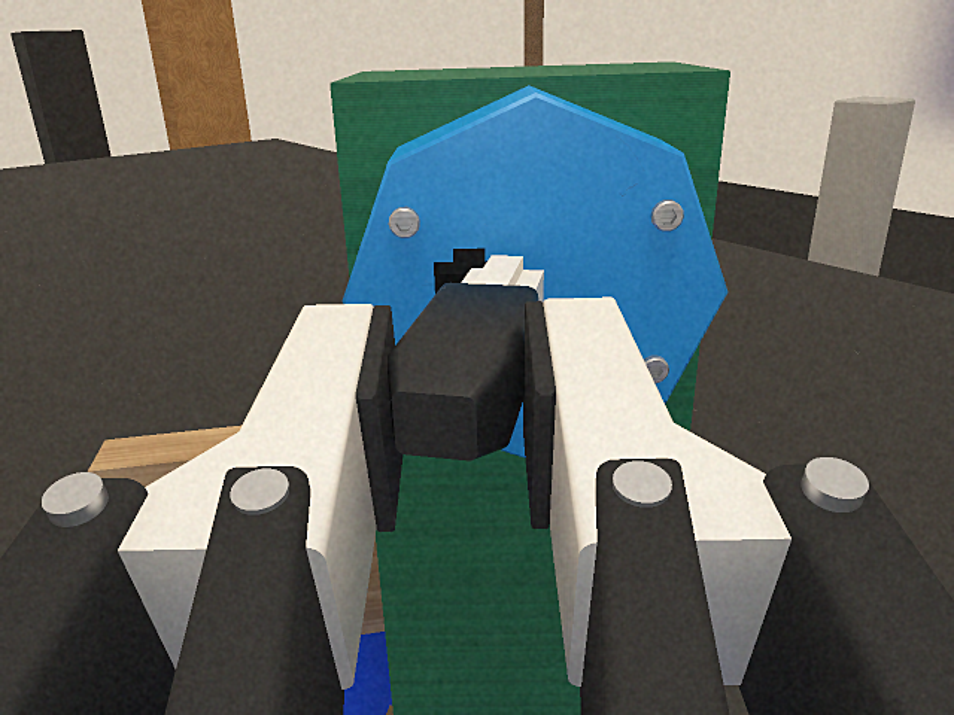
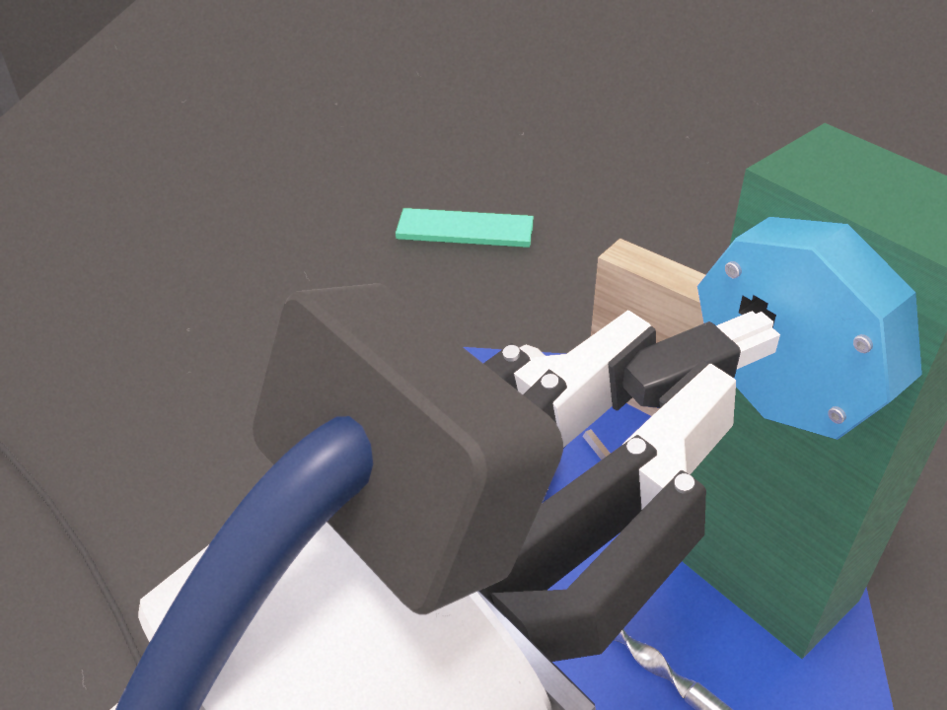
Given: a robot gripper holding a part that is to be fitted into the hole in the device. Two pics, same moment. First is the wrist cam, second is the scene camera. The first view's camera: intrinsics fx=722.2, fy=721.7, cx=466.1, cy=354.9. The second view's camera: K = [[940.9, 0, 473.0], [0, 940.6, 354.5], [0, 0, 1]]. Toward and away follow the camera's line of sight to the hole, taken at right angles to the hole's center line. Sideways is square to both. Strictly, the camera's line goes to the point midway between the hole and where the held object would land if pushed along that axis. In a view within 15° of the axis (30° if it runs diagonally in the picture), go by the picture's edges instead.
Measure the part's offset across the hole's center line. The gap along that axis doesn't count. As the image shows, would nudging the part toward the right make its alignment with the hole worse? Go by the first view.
Yes

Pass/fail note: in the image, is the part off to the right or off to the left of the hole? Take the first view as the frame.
Off to the right

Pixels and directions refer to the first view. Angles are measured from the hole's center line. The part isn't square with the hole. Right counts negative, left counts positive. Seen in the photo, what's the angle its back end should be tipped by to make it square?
-12°
